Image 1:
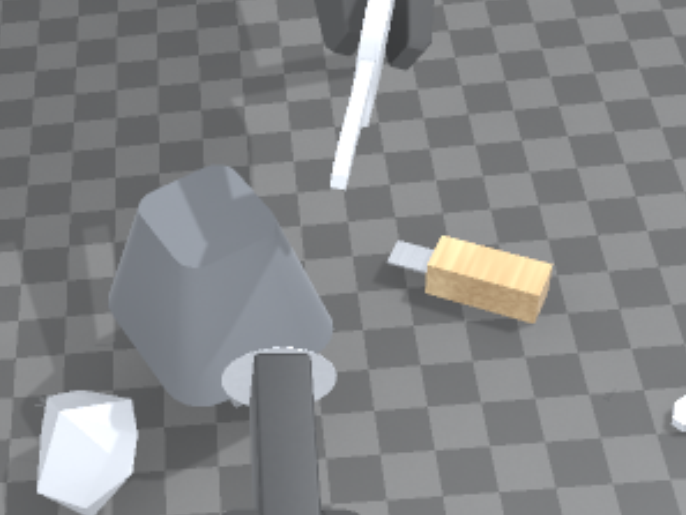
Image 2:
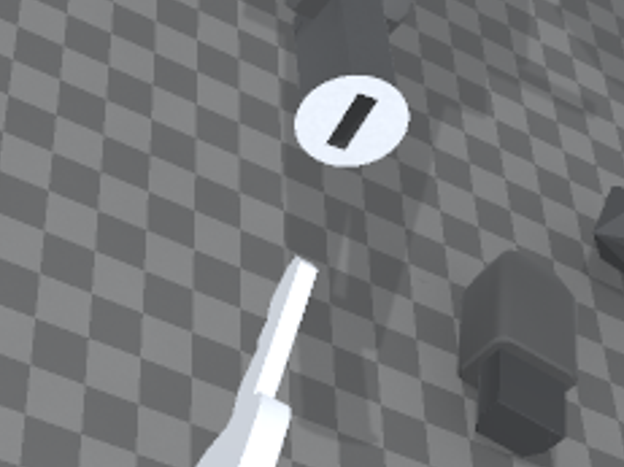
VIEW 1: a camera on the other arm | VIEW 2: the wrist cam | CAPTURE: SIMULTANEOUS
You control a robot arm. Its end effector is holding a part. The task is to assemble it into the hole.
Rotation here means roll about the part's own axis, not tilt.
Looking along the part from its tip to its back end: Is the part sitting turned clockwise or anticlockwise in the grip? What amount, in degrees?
anticlockwise, 19 degrees
